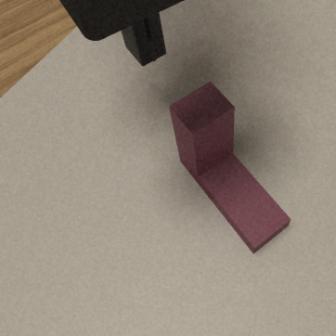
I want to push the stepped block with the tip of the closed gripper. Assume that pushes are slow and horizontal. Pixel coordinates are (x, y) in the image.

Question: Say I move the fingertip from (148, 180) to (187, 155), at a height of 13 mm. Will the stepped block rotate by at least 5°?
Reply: Yes.
